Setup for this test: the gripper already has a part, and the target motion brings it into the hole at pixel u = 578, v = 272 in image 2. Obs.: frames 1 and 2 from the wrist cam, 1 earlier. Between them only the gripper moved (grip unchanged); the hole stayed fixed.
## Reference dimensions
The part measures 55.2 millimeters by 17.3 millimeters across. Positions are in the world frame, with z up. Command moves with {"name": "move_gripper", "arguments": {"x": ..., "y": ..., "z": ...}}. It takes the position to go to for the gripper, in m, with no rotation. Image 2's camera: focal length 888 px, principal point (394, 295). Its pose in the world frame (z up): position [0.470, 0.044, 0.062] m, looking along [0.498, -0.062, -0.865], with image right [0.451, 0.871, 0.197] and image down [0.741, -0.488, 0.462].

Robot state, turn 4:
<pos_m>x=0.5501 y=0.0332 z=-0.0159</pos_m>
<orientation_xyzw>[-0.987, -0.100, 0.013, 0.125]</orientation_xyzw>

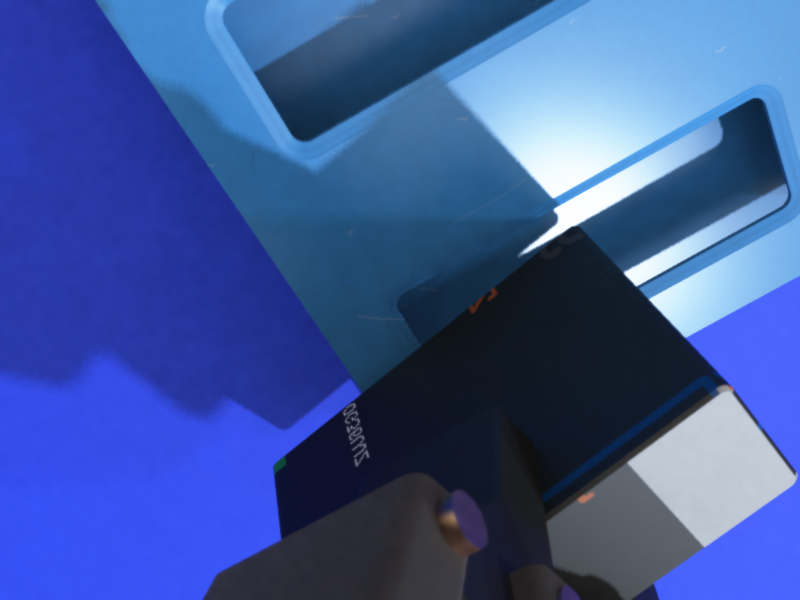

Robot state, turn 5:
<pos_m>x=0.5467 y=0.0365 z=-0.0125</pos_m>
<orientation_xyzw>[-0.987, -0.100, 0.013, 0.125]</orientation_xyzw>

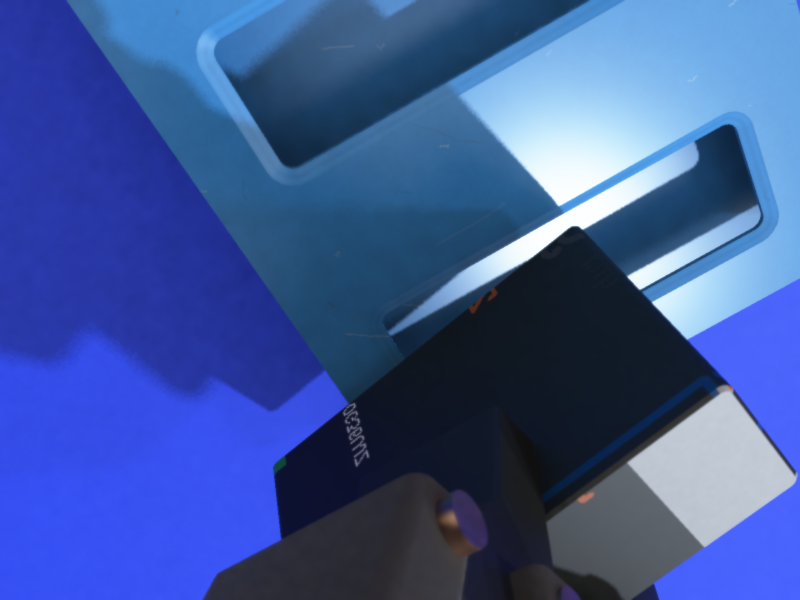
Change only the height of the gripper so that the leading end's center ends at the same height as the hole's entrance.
{"name": "move_gripper", "arguments": {"x": 0.5467, "y": 0.0365, "z": -0.0174}}
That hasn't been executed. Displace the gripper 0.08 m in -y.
{"name": "move_gripper", "arguments": {"x": 0.5467, "y": -0.0435, "z": -0.0125}}
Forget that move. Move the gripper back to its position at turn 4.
{"name": "move_gripper", "arguments": {"x": 0.5501, "y": 0.0332, "z": -0.0159}}
